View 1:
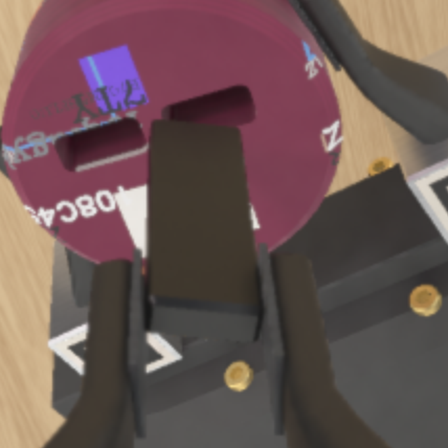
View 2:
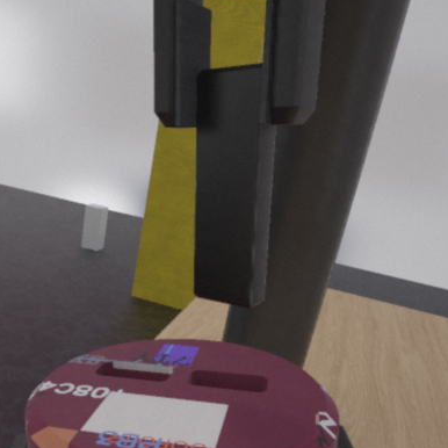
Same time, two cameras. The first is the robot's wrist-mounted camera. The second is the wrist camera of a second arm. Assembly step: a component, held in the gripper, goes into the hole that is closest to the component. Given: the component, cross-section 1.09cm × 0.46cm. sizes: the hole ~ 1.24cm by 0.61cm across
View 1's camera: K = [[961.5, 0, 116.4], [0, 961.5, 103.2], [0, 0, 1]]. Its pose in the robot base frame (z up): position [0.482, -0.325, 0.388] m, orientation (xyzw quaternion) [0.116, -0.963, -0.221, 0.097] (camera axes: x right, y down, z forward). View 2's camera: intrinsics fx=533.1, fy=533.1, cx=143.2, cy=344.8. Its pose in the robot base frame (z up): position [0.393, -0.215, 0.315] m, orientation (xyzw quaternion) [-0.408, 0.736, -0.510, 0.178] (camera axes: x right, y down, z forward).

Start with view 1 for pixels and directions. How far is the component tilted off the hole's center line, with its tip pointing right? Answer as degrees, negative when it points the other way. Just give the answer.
0
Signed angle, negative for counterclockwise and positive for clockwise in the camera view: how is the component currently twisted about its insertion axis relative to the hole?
25°
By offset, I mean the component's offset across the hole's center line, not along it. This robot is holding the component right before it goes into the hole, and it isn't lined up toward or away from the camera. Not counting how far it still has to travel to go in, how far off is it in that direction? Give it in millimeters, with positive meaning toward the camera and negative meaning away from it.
+4 mm
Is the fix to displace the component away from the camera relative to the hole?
Yes
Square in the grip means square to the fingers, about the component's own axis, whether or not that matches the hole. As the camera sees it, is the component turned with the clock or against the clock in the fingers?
with
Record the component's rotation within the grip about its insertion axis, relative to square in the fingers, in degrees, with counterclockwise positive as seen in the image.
-10°
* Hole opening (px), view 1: (208, 114)
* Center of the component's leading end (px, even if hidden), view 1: (193, 136)
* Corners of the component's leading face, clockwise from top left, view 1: (156, 121), (234, 128), (230, 151), (153, 143)
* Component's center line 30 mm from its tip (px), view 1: (202, 303)
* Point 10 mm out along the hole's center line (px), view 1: (212, 154)
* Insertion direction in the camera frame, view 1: [0.04, -0.50, 0.87]
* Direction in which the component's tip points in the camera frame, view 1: [0.04, -0.50, 0.87]
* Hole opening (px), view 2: (227, 380)
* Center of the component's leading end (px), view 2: (227, 300)
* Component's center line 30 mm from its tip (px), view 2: (236, 90)
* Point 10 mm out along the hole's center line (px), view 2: (230, 320)
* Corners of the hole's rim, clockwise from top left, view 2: (193, 369), (269, 376), (266, 393), (185, 384)
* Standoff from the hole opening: 12 mm
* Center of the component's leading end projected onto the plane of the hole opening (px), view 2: (225, 369)
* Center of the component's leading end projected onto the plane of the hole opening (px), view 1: (191, 89)
